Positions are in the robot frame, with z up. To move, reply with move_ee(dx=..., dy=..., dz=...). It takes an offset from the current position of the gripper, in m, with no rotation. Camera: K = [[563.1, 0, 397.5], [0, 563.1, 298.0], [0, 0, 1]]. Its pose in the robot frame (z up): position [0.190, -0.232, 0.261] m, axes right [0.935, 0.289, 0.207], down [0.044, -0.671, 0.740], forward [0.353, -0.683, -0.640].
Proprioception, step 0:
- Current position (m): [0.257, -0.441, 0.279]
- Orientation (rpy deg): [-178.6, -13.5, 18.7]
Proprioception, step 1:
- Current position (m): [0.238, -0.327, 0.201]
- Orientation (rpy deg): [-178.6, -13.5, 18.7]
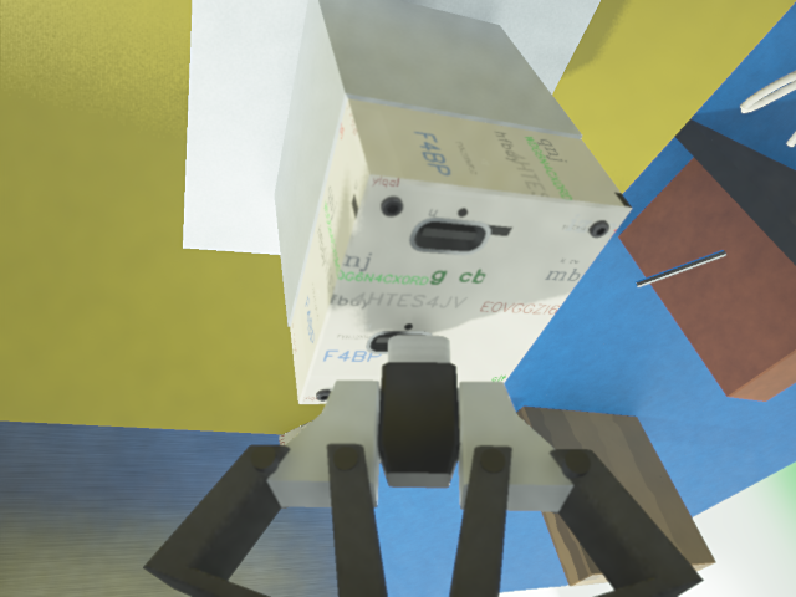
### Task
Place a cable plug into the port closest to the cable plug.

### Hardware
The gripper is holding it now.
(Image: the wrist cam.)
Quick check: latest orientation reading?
[-178.6, -13.5, 18.7]
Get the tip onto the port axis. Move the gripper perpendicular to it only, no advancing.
move_ee(dx=-0.003, dy=-0.004, dz=0.000)
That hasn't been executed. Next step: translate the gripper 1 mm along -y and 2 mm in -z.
move_ee(dx=0.000, dy=-0.001, dz=-0.002)
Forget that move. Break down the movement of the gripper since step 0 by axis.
[-0.019, 0.114, -0.078]
